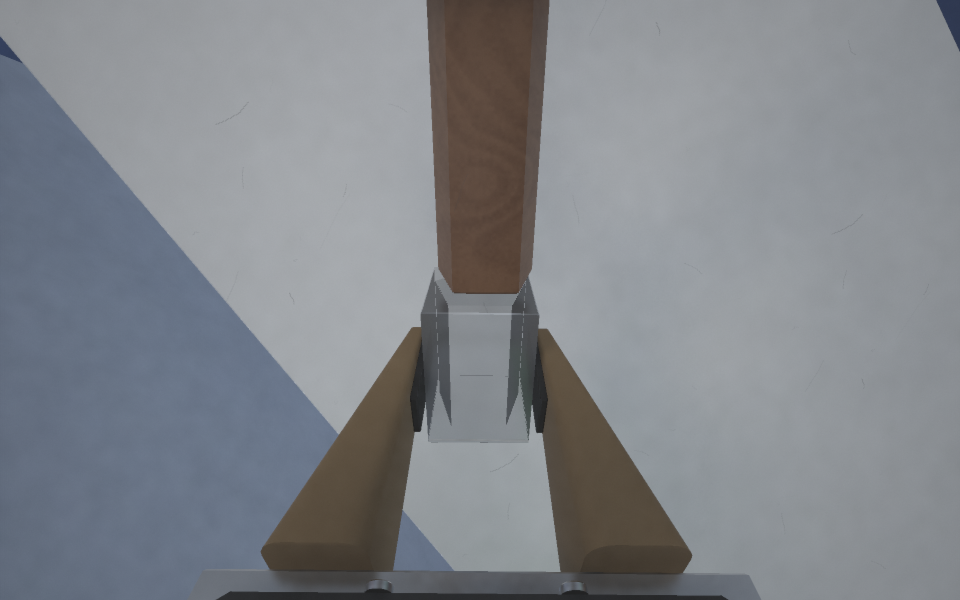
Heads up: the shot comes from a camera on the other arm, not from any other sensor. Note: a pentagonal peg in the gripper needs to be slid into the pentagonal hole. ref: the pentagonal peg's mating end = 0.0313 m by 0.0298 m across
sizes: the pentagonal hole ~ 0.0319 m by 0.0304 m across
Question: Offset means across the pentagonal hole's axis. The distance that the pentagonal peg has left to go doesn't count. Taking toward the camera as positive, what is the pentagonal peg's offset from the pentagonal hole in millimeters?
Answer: 4.7 mm
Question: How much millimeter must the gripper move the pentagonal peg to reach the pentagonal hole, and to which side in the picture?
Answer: 1.6 mm to the left
